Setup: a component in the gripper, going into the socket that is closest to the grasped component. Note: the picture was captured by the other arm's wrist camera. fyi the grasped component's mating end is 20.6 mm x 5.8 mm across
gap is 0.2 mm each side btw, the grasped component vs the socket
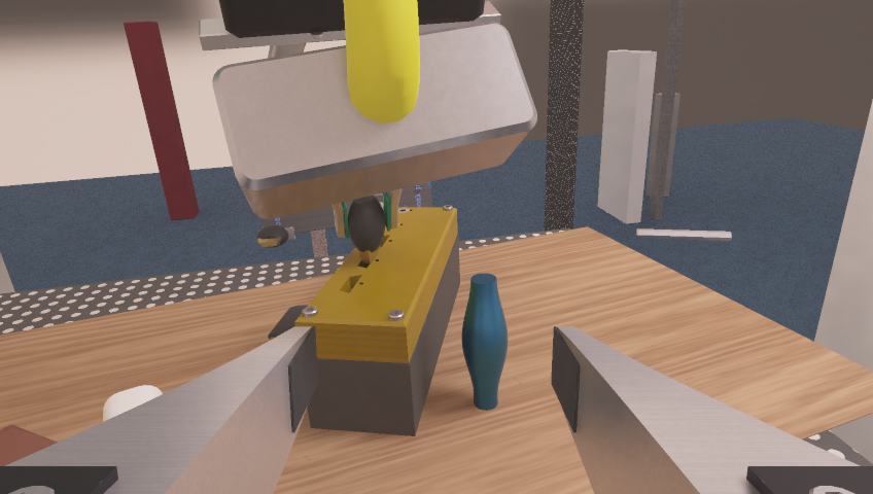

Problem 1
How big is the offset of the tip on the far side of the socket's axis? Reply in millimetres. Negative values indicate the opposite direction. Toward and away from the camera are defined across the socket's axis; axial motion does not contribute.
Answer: +1.0
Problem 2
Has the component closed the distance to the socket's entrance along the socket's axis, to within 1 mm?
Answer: yes
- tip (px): (370, 258)
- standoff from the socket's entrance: 0.6 mm
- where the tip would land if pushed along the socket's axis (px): (370, 259)
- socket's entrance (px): (366, 260)
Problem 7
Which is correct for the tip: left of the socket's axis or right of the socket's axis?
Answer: right
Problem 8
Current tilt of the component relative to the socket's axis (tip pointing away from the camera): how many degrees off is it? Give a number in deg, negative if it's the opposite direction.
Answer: +3.5
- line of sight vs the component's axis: 64.2°
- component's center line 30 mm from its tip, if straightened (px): (365, 205)
